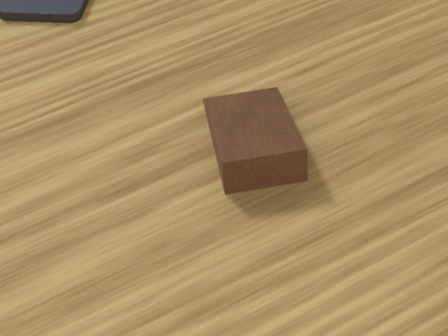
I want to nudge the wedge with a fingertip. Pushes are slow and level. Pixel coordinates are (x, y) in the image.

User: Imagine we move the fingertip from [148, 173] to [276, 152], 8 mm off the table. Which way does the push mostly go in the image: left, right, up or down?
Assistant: right

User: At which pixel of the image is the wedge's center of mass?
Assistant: [255, 141]

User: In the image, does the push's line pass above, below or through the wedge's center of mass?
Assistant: Below it

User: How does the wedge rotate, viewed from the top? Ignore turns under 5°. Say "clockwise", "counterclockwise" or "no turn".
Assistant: counterclockwise
